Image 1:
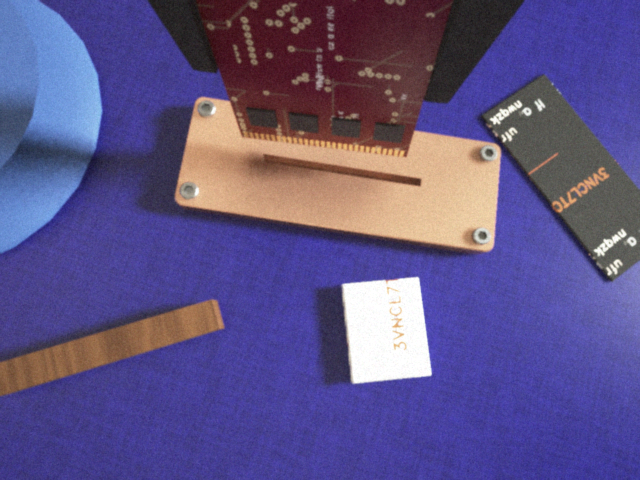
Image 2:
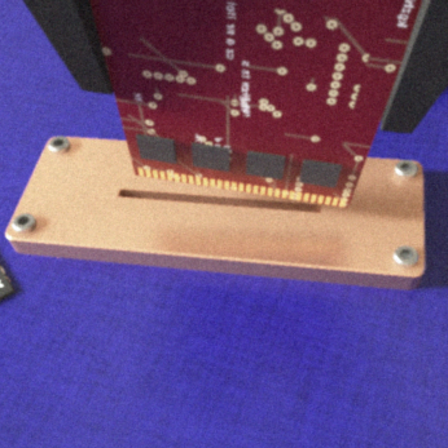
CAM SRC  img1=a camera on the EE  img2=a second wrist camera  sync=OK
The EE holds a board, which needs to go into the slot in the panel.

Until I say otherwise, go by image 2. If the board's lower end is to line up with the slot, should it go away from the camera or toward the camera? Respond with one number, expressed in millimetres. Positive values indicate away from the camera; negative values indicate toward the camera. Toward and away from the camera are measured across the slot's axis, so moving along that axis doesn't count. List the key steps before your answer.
Image 2: leading end at (241, 189), slot at (217, 200)
Image 1: leading end at (323, 145), slot at (342, 170)
Let g be the gap along the axis, d the offset away from image 2's camera, and s the offset to the right in image 2
s ≈ 7.2 mm
In image 2 it looks 2.3 mm out along the axis: 0.68 g + 0.73 d - 0.02 s = 2.3
In image 1 it looks 6.6 mm out along the axis: 0.34 g - 0.88 d - 0.34 s = 6.6
Solving: g = 10.3 mm, d = -6.3 mm
Answer: 6.3
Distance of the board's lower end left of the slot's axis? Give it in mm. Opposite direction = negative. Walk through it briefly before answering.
Leading end at (241, 189), slot at (217, 200)
Gap along the axis ≈ 10.3 mm
Pushed straight in, it lands at (243, 214)
Its miss has a component of 24.1 px right
Scale that way ≈ 3.37 px/mm
Offset = 24.1 / 3.37 = 7.2 mm
Answer: -7.2
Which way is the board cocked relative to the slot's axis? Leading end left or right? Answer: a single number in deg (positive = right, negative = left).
-3
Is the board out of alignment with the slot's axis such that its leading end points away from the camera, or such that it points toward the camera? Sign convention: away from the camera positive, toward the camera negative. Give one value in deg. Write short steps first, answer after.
If it were straight, the board would be seen about 44° from end-on
It's seen about 33° from end-on
Its top leans 44 - 33 = 11° toward the camera, so its leading end points away from the camera
Answer: 11
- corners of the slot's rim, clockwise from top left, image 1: (262, 153), (421, 178), (420, 186), (261, 161)
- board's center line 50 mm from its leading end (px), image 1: (319, 37)
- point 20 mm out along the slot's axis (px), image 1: (347, 150)
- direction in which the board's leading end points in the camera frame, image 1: [0.03, 0.35, 0.94]
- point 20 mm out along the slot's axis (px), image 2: (211, 150)
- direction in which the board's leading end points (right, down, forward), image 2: [-0.03, 0.36, 0.93]
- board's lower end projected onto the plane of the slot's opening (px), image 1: (321, 156)
